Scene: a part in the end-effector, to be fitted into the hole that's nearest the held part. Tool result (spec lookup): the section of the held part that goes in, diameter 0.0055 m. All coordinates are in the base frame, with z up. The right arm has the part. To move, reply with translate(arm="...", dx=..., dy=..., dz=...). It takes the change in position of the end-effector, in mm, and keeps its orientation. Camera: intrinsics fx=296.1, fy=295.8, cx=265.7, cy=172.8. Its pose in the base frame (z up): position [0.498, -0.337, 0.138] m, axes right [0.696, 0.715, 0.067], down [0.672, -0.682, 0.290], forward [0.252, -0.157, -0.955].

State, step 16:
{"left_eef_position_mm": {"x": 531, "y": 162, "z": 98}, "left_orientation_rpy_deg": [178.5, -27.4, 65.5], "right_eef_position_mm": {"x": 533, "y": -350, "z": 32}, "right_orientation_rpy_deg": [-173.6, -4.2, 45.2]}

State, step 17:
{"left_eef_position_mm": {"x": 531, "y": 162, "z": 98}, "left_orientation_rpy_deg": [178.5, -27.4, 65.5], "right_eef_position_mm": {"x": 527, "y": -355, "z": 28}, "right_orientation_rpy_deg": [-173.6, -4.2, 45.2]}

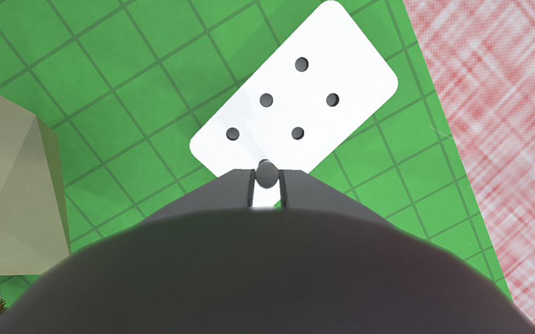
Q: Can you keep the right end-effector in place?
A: translate(arm="right", dx=0, dy=0, dz=0)
